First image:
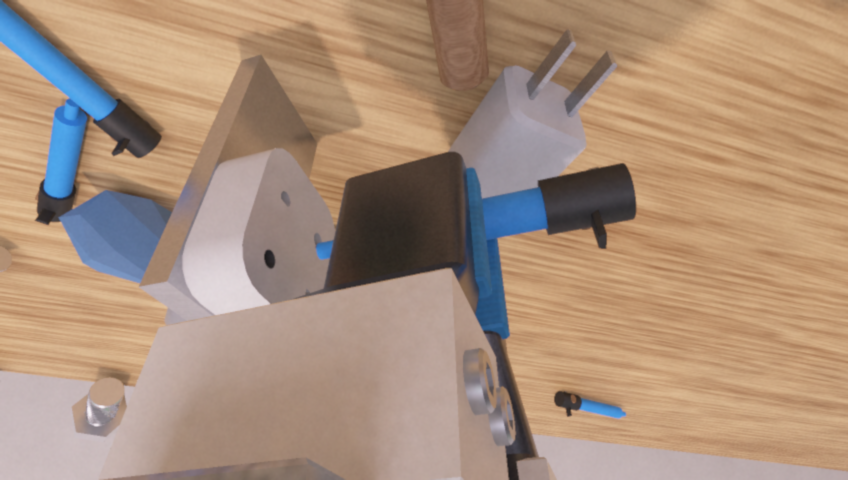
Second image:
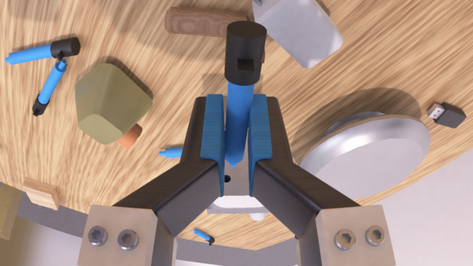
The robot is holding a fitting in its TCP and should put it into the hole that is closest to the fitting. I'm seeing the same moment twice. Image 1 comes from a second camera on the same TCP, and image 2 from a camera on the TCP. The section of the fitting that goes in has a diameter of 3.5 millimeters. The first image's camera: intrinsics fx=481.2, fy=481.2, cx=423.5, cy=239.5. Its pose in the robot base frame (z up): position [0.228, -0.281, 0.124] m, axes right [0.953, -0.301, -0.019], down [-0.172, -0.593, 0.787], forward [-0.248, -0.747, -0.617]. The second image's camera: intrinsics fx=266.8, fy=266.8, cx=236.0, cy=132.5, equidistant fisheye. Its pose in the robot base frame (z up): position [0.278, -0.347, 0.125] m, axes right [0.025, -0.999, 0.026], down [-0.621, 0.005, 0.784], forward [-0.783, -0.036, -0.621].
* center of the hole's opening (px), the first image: [269, 259]
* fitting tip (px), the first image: [319, 251]
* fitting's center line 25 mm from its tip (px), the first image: [437, 228]
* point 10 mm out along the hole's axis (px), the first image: [313, 250]
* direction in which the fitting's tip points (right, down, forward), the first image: [-0.97, 0.19, 0.18]
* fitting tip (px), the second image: [232, 163]
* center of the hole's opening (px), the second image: [226, 178]
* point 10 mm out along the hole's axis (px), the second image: [226, 167]
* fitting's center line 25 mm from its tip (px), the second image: [237, 122]
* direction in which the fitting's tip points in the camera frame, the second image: [-0.07, 0.66, 0.75]
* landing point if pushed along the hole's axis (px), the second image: [232, 174]
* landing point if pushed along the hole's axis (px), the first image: [279, 258]

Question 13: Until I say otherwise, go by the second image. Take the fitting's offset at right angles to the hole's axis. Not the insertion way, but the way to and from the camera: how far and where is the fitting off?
2.0 mm too far from the camera

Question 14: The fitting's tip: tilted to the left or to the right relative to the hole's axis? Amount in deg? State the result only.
left, 3°

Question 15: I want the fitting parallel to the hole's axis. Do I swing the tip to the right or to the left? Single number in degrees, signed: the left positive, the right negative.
-3

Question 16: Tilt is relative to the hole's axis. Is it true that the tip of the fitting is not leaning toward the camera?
No

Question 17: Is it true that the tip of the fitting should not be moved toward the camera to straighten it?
Yes

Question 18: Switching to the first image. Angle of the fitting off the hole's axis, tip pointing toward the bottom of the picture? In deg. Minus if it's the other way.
1
